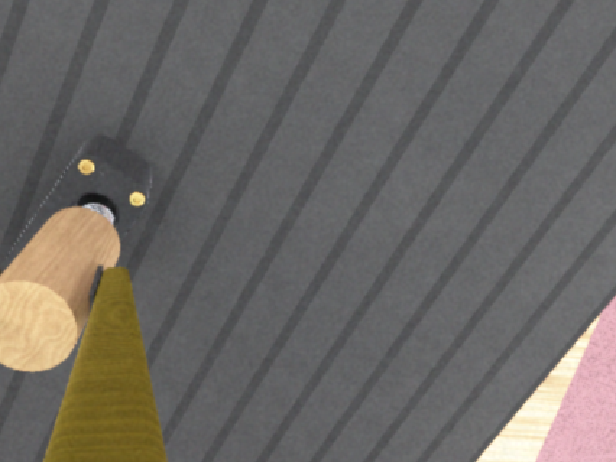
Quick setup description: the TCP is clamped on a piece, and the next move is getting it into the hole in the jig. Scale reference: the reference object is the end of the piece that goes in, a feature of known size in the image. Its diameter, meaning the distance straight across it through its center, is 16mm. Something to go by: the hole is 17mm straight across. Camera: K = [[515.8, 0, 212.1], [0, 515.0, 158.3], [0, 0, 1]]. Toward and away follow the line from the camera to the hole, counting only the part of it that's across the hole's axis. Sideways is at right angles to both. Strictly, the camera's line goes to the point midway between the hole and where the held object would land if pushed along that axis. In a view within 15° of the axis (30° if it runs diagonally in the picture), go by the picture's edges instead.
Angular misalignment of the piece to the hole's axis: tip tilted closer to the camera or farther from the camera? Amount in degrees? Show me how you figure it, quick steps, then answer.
Tip at (95, 221)
50 mm back along its center line: (53, 284)
If it were straight, that would be at (67, 295)
The difference has a component of 5.5 px closer to the camera
At about 2.8 px/mm, that's 5.5 / 2.8 = 2.0 mm
Its tail end leans asin(2.0 / 50) = 2° that way, so its tip points farther from the camera
=> 2 degrees farther
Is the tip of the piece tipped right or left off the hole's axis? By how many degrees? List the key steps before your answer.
Tip at (95, 221)
50 mm back along its center line: (53, 284)
If it were straight, that would be at (67, 295)
The difference has a component of 16.5 px left
At about 3.35 px/mm, that's 16.5 / 3.35 = 4.9 mm
Its tail end leans asin(4.9 / 50) = 6° that way, so its tip points right
=> 6 degrees right
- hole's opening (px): (94, 214)
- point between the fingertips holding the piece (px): (51, 281)
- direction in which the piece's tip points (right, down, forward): [0.04, -0.27, 0.96]
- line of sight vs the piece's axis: 27 degrees
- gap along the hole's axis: 3.5 mm
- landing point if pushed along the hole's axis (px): (97, 217)
